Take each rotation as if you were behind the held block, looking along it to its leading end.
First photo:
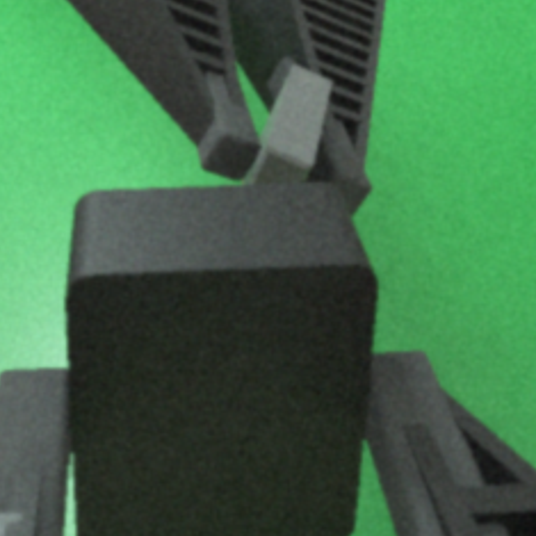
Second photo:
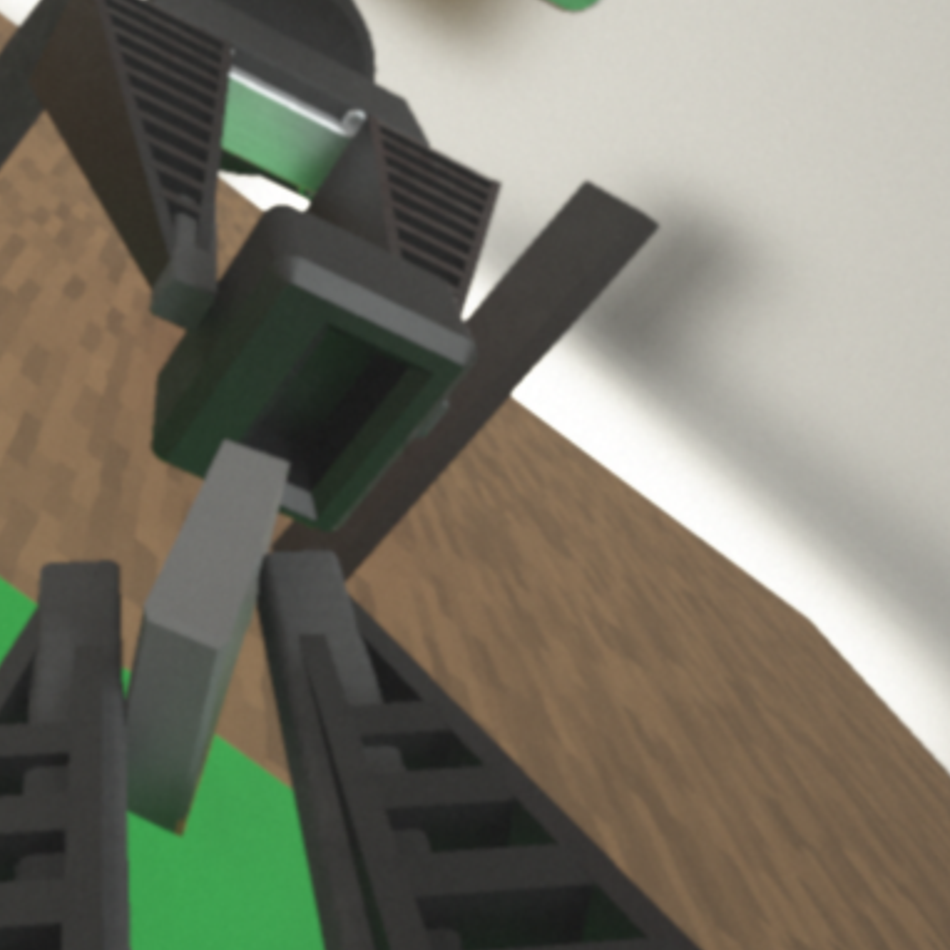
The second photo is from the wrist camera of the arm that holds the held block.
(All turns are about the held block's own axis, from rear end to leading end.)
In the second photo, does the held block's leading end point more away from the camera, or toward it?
Away
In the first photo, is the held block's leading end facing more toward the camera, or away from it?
Toward
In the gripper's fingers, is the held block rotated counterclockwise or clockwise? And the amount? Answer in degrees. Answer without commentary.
Clockwise, 10°
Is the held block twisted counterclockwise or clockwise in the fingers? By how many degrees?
Clockwise, 10°
